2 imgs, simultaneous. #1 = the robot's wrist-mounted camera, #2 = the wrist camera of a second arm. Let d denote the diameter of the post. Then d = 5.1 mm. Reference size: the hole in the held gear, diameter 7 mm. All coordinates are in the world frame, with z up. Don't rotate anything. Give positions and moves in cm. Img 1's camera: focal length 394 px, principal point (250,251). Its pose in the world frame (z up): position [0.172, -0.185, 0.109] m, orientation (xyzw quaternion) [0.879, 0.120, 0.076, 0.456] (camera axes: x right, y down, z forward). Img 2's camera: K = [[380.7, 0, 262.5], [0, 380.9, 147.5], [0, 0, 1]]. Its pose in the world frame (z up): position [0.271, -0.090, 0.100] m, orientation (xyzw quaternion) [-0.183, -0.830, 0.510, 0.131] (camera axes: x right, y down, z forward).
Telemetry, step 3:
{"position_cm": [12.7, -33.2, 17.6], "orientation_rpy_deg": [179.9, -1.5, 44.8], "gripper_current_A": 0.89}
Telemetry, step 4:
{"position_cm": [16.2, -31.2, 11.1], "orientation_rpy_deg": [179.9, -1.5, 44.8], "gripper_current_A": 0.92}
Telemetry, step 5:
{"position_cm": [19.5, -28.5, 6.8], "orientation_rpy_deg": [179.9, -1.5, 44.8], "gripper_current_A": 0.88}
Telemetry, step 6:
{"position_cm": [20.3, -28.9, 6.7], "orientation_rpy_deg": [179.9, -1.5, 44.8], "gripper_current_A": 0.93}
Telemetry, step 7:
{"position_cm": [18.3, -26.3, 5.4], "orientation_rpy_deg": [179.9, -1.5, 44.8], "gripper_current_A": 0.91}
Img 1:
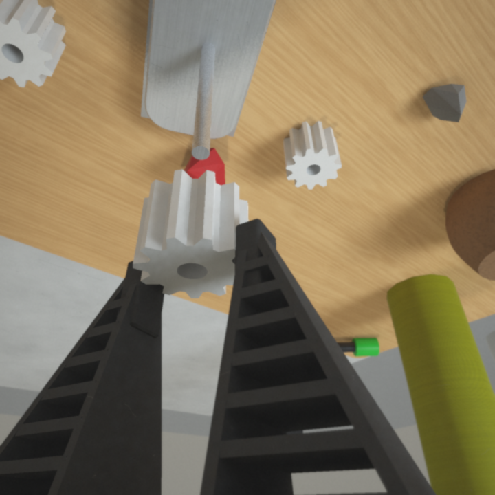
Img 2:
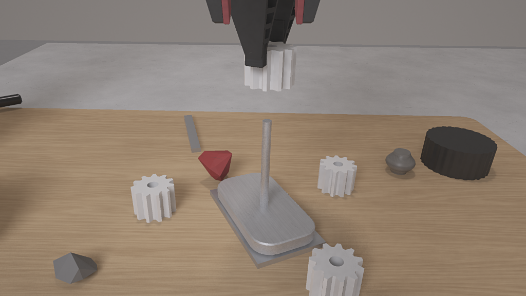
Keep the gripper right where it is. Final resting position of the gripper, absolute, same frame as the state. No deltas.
[18.3, -26.3, 5.4]

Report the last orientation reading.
[179.9, -1.5, 44.8]

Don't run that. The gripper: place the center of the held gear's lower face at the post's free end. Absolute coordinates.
[18.3, -26.4, 3.3]

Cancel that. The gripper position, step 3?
[12.7, -33.2, 17.6]
